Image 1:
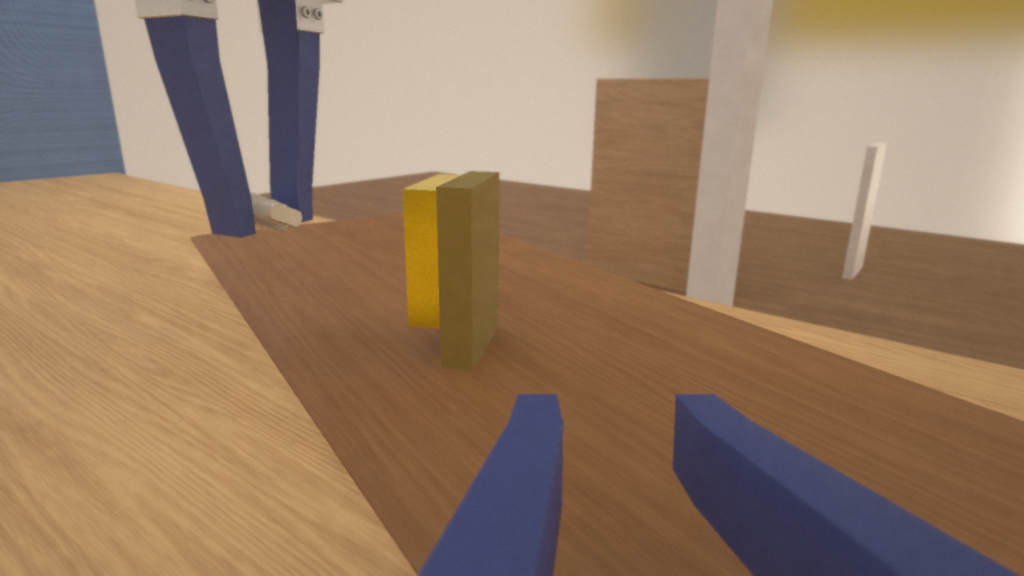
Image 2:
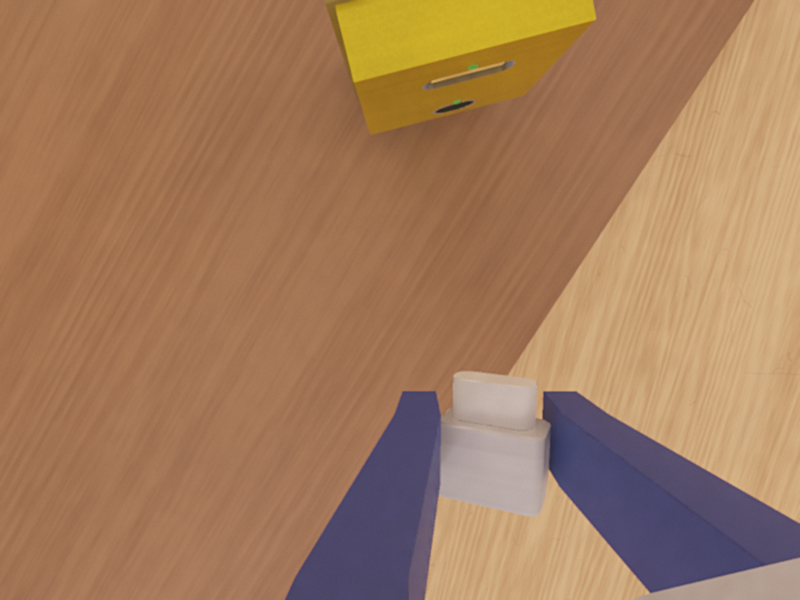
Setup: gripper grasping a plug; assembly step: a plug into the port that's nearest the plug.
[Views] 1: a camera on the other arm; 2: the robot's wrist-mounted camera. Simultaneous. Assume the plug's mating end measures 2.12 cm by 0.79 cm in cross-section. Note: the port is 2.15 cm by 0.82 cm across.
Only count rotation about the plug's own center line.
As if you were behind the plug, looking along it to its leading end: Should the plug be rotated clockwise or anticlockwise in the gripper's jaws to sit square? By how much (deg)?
Clockwise, 24°
